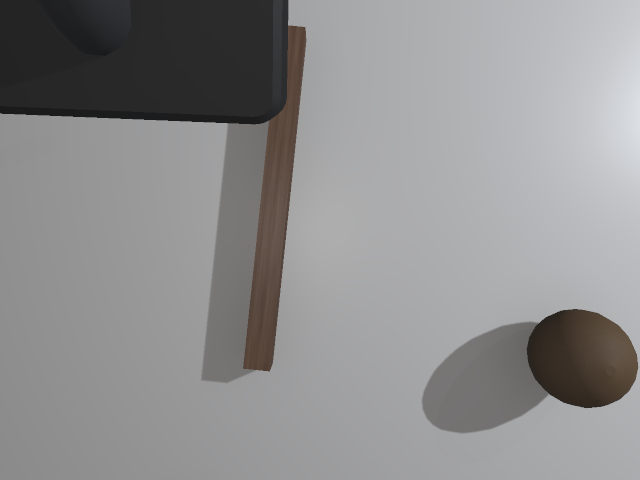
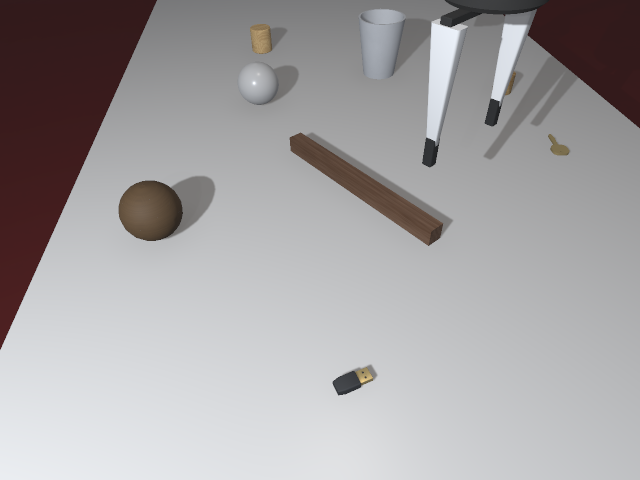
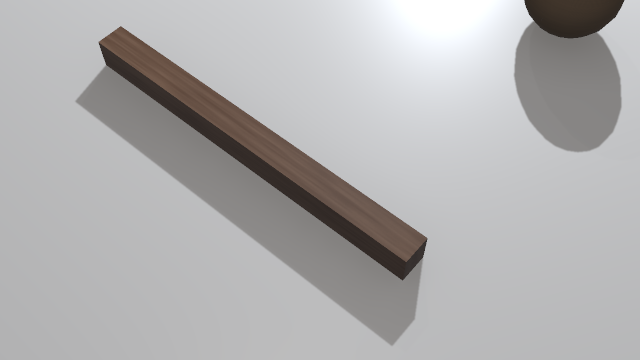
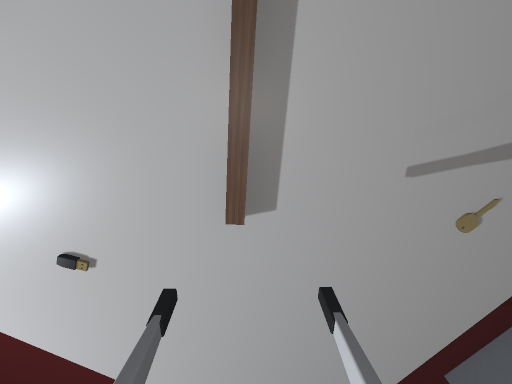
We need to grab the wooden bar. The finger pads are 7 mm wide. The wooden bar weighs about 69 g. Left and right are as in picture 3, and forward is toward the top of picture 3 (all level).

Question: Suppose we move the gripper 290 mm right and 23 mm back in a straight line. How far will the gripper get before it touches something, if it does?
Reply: All the way
